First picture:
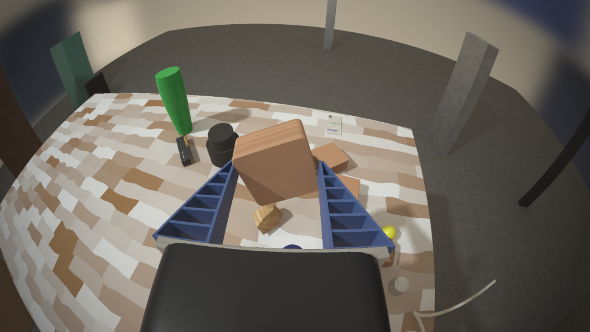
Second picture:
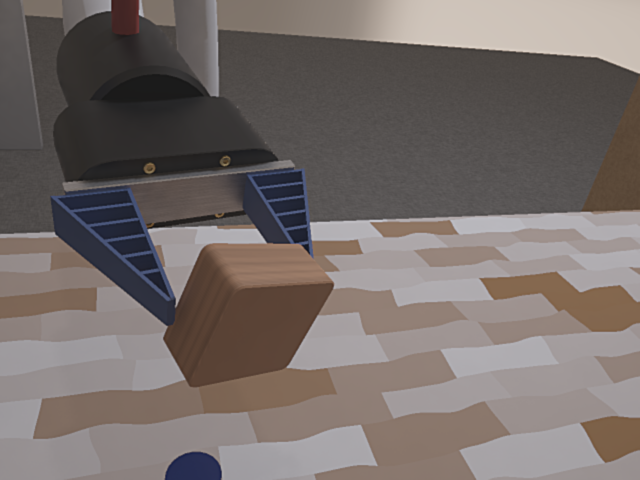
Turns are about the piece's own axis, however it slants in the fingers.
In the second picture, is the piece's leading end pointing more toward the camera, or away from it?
Toward
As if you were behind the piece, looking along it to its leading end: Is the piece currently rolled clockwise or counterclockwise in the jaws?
Counterclockwise
